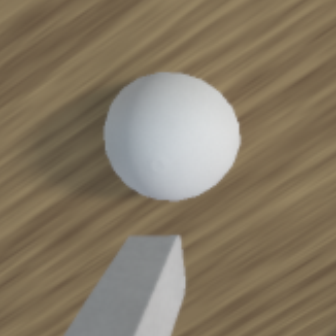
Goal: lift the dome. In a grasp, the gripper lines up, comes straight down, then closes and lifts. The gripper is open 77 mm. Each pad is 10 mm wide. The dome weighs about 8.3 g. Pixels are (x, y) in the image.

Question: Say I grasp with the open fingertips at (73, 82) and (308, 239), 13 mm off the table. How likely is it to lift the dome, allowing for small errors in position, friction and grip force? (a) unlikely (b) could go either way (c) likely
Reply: a
